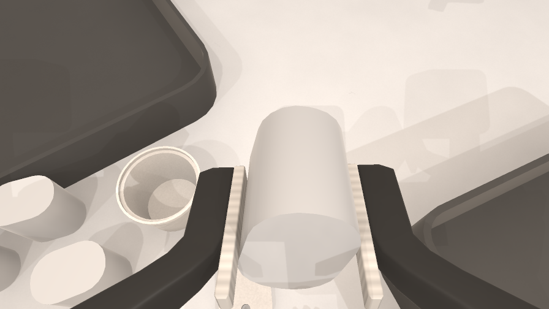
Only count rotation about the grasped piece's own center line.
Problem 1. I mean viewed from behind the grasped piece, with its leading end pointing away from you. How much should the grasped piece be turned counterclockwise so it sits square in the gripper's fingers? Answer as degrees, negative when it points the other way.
18

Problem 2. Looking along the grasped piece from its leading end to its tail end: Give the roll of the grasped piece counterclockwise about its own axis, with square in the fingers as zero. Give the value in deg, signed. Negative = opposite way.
18

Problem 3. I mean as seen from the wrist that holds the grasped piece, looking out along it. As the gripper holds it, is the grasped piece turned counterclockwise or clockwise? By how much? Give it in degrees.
Clockwise, 18°

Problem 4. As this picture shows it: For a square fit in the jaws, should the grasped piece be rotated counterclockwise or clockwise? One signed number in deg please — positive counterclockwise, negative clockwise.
18
